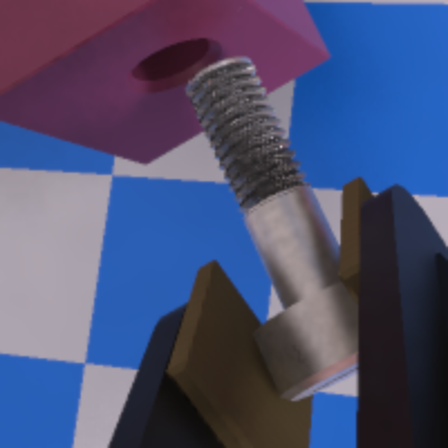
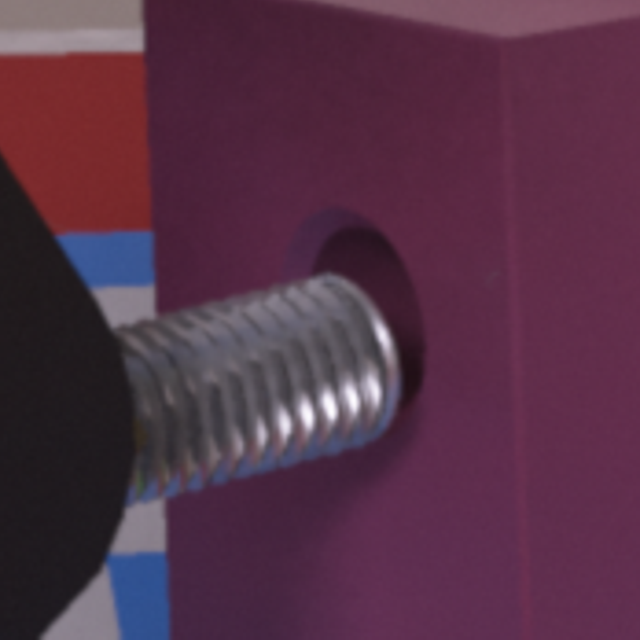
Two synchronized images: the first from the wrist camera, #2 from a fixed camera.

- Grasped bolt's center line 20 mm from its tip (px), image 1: (295, 241)
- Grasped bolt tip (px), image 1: (217, 74)
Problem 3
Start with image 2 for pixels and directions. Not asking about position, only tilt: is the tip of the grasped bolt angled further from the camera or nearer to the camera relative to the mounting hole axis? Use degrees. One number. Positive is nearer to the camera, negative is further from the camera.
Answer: +1
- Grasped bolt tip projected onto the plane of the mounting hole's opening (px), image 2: (405, 346)
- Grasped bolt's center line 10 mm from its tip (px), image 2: (172, 403)
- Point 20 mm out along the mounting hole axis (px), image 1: (247, 230)
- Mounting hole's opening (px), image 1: (174, 66)
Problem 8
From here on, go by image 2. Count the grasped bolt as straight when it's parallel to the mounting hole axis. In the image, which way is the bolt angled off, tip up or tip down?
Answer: Tip up
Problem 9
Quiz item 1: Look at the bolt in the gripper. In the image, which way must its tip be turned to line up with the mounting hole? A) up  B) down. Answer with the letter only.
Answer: B
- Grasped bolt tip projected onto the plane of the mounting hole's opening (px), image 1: (206, 49)
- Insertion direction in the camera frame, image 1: [-0.43, -0.84, 0.33]
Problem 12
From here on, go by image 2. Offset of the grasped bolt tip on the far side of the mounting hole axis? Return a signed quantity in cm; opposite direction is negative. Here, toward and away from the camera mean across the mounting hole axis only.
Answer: -0.37
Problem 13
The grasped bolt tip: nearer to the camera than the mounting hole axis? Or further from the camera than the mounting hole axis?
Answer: Nearer
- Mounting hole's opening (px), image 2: (351, 324)
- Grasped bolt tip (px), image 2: (350, 357)
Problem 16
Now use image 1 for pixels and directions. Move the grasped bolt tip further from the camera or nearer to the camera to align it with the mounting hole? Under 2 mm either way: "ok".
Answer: ok
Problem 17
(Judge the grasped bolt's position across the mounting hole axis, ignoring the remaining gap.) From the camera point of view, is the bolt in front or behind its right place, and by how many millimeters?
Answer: In front, 0.9 mm
